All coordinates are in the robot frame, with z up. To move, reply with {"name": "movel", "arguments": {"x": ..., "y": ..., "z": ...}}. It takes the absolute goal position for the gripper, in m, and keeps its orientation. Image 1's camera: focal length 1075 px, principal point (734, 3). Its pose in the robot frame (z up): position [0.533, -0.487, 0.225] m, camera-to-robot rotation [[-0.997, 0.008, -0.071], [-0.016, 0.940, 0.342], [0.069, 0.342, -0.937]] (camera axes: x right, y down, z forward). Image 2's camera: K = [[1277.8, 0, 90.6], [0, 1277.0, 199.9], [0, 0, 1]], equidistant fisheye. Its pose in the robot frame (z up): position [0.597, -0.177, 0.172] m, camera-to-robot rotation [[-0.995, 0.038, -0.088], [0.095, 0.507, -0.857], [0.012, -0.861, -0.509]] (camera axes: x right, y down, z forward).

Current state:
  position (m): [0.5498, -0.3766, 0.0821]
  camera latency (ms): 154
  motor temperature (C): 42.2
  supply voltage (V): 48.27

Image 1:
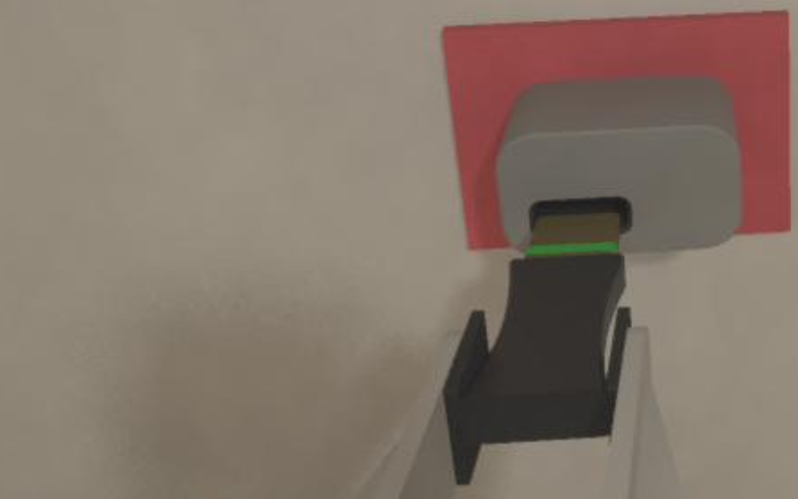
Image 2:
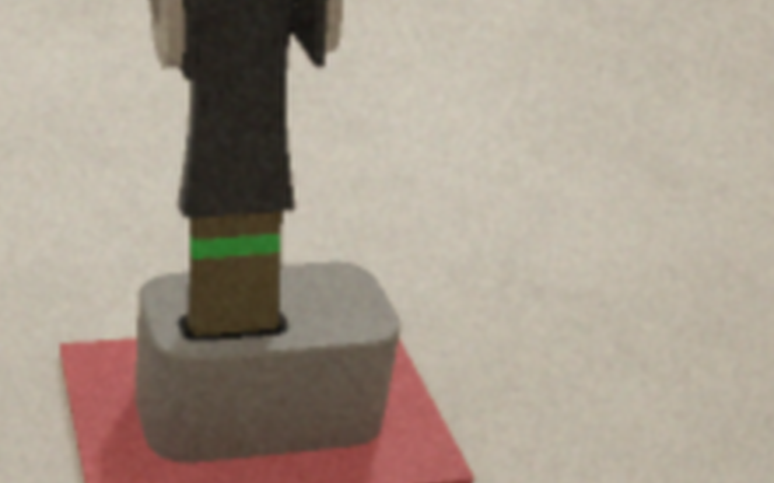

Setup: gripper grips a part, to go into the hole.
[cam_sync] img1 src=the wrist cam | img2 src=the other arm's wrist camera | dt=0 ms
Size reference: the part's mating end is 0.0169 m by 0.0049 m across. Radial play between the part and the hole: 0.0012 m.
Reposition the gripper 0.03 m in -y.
{"name": "movel", "arguments": {"x": 0.5498, "y": -0.4066, "z": 0.0821}}
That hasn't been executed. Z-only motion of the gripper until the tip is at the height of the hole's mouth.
{"name": "movel", "arguments": {"x": 0.5498, "y": -0.3766, "z": 0.0815}}
